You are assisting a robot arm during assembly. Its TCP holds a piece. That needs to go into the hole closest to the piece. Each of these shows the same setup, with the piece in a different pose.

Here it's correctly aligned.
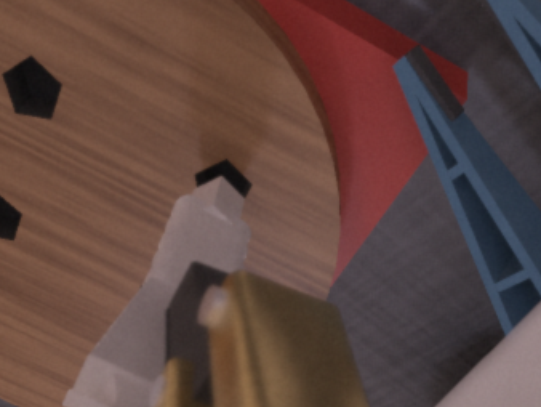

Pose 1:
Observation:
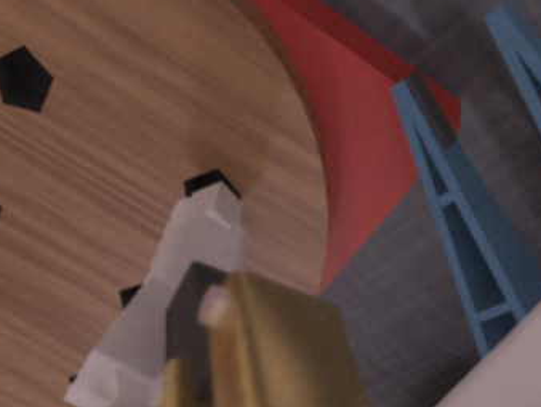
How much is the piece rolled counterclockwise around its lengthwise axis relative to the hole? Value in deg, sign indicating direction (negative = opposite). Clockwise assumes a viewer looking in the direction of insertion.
2
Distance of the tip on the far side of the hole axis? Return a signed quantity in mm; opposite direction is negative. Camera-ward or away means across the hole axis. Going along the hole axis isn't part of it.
0.6
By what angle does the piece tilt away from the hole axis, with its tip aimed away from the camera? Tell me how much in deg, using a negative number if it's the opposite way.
0
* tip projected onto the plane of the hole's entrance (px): (217, 203)

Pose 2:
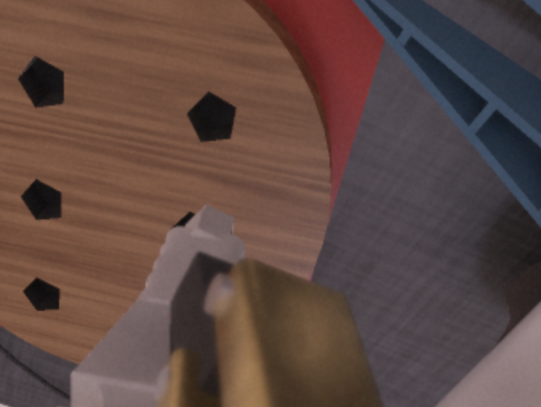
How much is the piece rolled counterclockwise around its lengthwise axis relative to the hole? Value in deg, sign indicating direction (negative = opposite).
3
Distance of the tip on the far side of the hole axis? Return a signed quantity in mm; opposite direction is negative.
6.2
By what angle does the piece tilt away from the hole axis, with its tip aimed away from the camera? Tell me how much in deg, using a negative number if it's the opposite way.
5
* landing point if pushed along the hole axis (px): (234, 152)
